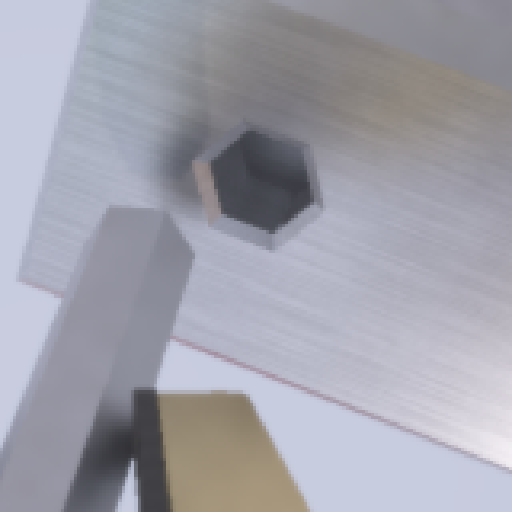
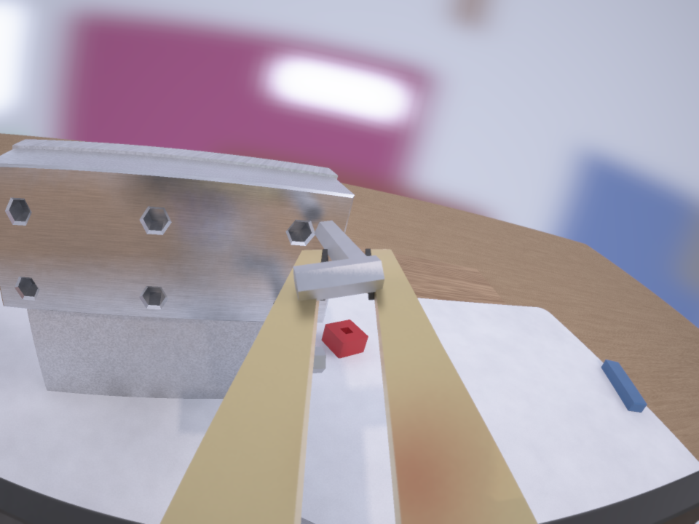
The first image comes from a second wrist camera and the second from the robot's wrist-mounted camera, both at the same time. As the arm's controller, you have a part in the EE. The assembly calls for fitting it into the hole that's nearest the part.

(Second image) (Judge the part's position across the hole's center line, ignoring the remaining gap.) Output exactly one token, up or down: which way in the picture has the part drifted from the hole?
up
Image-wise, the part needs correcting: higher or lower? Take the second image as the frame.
Lower
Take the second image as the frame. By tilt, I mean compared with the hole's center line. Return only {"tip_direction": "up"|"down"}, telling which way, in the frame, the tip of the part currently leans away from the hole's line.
{"tip_direction": "down"}
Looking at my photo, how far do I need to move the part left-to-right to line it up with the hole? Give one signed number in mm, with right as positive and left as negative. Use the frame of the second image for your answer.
-8.2 mm
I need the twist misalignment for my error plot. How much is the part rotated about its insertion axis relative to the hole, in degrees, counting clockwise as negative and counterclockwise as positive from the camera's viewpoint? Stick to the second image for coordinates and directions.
15°
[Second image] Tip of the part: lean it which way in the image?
Left
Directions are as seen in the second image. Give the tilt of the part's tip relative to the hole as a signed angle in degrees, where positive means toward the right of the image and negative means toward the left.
+5°
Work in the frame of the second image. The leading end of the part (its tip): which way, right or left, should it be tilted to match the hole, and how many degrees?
Left, 5°
